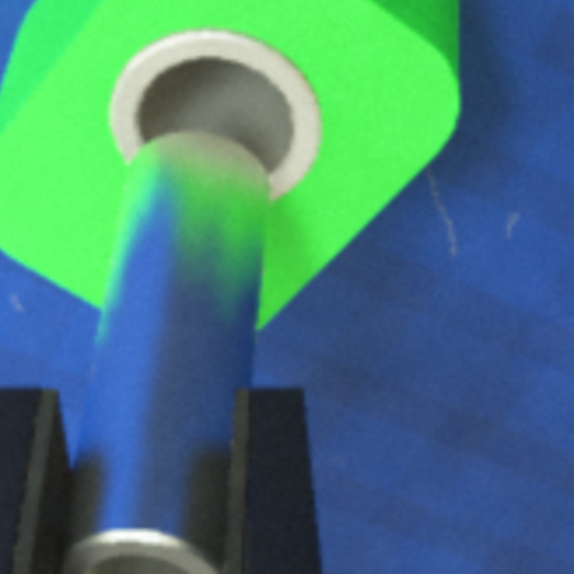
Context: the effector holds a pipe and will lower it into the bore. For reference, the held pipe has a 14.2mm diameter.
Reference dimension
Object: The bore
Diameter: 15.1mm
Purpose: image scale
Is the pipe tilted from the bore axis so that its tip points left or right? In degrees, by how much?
Left, 1°
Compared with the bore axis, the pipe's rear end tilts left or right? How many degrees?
Right, 1°
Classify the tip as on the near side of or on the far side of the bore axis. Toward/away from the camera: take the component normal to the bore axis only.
Far side
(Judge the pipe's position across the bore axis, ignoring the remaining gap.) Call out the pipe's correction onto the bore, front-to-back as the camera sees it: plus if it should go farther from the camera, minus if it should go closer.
-5.1 mm
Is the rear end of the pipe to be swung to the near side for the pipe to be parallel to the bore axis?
Yes
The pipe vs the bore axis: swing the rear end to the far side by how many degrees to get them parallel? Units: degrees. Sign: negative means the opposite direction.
-4
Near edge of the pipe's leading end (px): x=207, y=132
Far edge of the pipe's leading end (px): x=190, y=242
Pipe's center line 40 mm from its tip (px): x=153, y=507
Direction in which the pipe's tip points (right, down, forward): [0.04, -0.77, 0.63]
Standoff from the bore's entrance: 3.3 mm
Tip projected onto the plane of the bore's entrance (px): x=202, y=169
